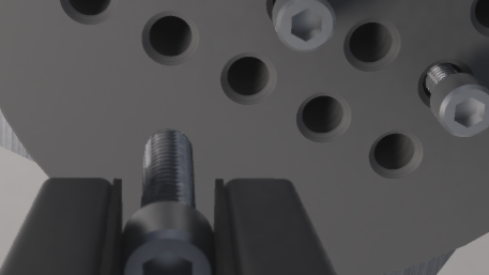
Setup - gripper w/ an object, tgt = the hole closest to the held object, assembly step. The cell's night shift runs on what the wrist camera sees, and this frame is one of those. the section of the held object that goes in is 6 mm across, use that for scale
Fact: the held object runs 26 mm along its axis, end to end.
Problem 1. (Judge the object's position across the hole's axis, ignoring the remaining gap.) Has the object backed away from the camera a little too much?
Yes
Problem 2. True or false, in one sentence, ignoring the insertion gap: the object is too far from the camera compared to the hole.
True, it is too far from the camera.
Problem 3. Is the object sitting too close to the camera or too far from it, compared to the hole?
Too far
